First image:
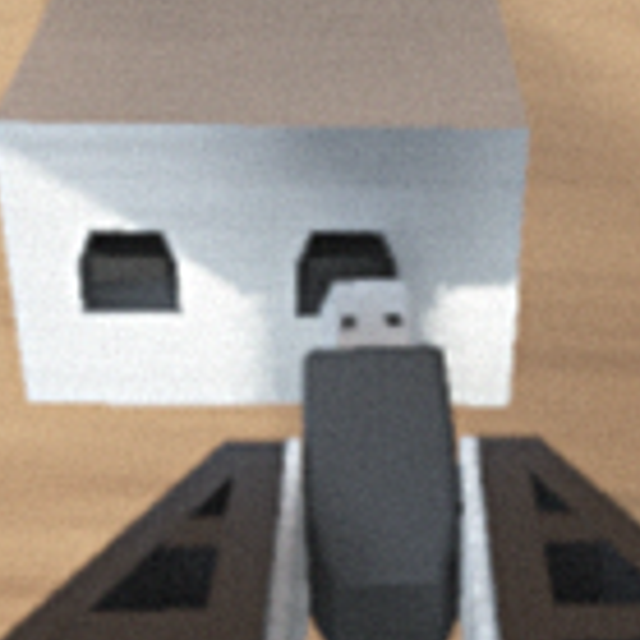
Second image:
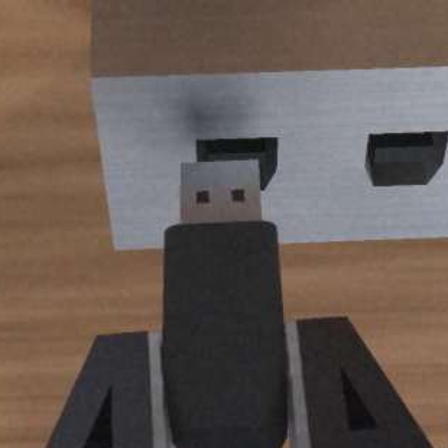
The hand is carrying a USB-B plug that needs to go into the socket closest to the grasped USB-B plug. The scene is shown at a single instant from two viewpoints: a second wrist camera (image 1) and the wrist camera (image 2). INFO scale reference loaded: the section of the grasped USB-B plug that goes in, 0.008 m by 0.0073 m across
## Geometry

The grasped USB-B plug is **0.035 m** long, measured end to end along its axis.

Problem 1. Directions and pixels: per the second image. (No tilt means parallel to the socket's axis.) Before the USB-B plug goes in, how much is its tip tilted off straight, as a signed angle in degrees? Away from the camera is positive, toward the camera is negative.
+6.6°
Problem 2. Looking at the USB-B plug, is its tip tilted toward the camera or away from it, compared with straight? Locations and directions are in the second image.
away
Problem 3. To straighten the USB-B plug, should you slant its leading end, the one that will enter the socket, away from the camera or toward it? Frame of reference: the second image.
toward
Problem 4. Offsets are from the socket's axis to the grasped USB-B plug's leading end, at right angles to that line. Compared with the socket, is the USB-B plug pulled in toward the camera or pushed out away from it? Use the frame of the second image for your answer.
Pulled in
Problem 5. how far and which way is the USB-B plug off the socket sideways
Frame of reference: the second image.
2 mm left
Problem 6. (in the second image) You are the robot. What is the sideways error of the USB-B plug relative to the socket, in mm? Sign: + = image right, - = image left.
-2 mm
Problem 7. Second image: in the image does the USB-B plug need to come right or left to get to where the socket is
right
